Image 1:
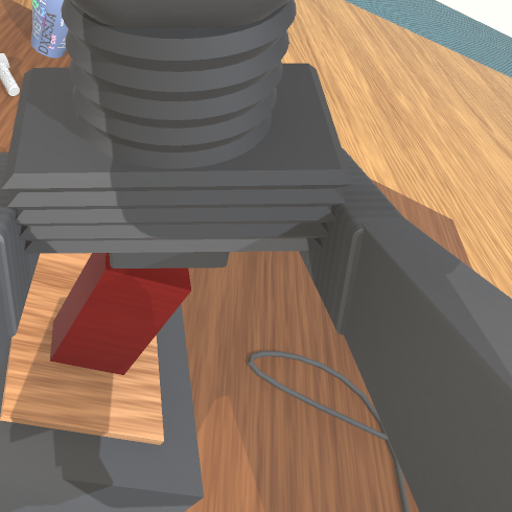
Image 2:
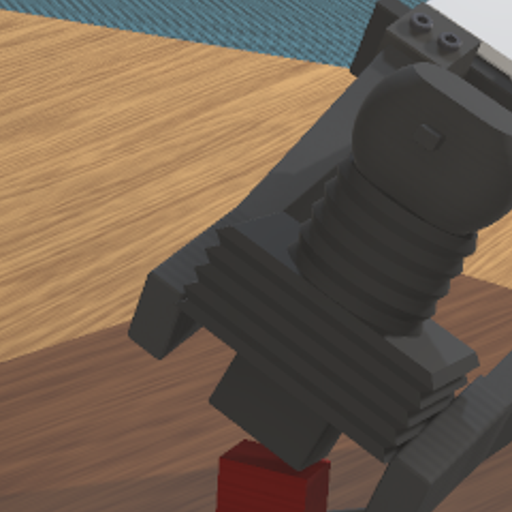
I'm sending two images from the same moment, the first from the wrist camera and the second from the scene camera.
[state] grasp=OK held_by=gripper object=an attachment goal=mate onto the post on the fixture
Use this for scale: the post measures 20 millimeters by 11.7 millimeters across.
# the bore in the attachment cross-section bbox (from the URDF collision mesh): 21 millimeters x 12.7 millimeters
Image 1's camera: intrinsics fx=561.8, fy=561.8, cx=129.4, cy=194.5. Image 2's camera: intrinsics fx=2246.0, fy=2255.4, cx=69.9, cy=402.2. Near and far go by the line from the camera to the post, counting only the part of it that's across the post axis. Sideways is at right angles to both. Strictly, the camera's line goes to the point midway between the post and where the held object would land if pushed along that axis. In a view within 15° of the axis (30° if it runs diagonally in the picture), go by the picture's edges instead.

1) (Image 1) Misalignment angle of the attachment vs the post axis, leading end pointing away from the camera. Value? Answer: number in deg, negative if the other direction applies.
19
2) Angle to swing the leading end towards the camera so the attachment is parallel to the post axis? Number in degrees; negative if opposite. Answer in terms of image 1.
19
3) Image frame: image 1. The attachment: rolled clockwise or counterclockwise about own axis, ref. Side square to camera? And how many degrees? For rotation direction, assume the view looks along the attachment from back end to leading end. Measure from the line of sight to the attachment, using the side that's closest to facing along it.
4° counterclockwise
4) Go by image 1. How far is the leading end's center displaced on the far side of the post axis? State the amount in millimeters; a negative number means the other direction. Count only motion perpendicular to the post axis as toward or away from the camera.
1.9
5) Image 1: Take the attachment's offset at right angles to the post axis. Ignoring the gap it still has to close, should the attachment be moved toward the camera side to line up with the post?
Yes
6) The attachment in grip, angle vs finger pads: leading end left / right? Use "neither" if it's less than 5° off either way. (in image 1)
neither
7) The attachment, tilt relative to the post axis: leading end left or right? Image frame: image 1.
Right
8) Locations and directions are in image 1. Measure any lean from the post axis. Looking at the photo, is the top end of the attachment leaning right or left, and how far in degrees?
Left, 18°
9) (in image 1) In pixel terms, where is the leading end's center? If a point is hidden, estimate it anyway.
(167, 237)
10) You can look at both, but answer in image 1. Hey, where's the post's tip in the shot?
(148, 259)
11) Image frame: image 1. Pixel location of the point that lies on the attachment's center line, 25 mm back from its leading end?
(170, 157)
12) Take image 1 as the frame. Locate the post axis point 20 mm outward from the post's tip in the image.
(189, 197)
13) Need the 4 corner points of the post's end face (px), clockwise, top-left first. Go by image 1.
(105, 228), (186, 250), (191, 290), (105, 269)
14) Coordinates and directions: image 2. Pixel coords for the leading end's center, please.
(267, 429)
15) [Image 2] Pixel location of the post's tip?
(275, 458)
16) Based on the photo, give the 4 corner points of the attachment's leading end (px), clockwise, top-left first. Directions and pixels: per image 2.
(205, 401), (238, 387), (328, 456), (298, 472)
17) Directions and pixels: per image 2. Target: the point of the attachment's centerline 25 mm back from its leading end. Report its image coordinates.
(328, 332)
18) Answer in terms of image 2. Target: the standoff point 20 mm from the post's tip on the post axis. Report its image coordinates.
(281, 368)
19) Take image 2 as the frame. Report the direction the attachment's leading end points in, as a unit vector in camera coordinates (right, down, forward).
[-0.45, 0.79, 0.42]
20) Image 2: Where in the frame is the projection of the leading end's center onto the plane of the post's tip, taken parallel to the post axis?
(265, 459)
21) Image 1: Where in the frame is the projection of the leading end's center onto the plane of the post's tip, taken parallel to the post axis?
(154, 256)
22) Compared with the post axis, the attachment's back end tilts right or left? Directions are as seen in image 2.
Right
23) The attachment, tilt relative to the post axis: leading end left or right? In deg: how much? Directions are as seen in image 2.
26° left
